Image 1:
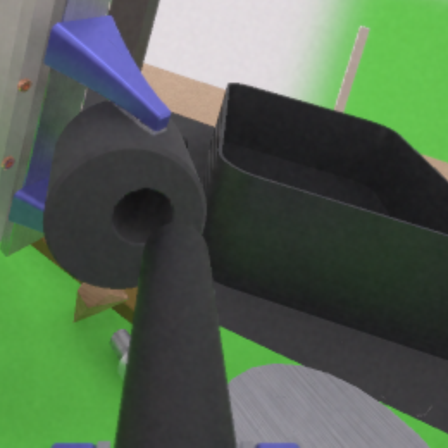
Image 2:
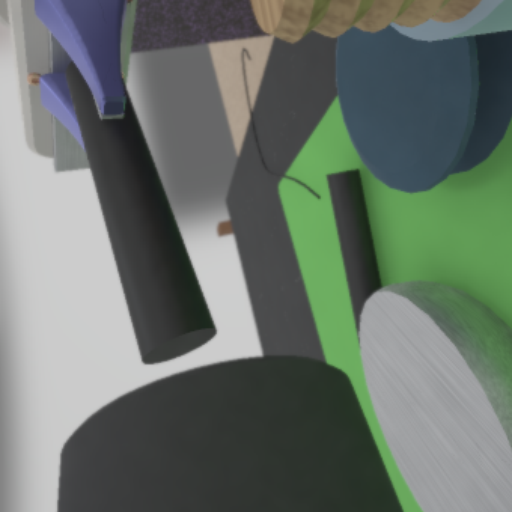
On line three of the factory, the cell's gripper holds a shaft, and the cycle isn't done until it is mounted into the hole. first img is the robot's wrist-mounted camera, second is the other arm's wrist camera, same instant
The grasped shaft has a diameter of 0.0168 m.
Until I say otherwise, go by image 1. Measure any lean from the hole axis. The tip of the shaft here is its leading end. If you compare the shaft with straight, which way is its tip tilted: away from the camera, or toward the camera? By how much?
Away from the camera, 14 degrees
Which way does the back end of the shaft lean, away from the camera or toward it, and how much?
Toward the camera, 14 degrees.
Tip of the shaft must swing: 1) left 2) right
1
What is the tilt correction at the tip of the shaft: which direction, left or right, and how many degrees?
Left, 7°
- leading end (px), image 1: (175, 255)
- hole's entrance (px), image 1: (143, 217)
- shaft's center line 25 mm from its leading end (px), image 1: (175, 312)
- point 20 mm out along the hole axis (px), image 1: (151, 263)
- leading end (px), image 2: (180, 346)
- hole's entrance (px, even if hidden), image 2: (204, 431)
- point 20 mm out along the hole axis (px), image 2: (188, 327)
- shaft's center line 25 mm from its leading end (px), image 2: (148, 247)
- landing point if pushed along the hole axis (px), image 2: (193, 445)
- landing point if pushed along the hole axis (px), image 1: (165, 212)
